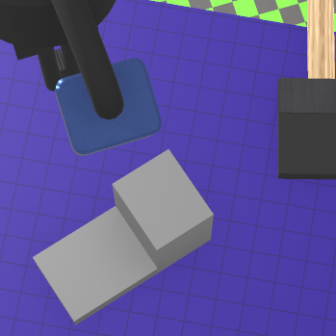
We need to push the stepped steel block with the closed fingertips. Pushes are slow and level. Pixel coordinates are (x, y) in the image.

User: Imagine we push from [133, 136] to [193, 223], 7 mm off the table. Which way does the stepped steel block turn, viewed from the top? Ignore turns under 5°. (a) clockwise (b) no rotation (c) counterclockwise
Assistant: a
